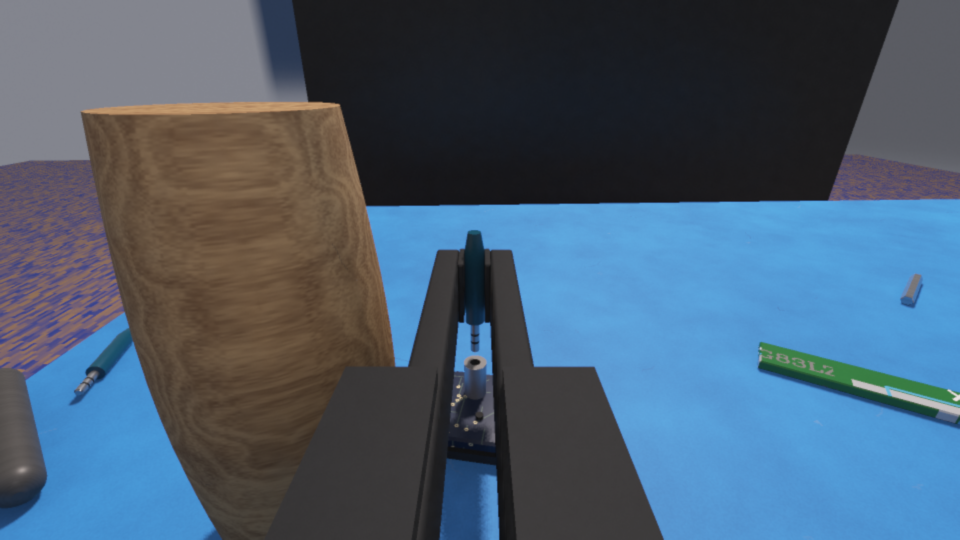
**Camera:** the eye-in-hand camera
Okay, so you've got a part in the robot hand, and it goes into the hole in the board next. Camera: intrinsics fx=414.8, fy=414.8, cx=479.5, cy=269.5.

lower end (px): (475, 350)
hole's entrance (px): (475, 362)
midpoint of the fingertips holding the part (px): (474, 276)
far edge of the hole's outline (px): (475, 359)
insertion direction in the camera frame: [0.00, 0.91, 0.41]
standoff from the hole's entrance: 3 mm
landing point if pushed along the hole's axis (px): (475, 357)
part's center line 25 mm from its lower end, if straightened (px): (474, 295)
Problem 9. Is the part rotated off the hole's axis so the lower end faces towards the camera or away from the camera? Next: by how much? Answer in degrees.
0.0 degrees
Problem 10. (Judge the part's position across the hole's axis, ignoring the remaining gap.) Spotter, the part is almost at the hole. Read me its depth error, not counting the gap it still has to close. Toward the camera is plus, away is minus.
-3 mm
